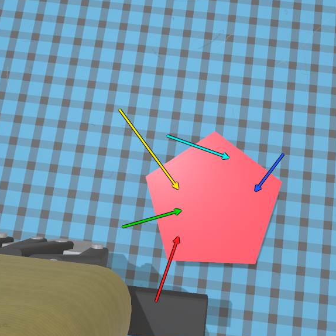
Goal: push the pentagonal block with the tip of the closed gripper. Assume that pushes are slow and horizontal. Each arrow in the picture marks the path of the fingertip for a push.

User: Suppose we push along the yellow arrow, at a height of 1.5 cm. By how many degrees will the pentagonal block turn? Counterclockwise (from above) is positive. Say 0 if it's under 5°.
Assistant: 15
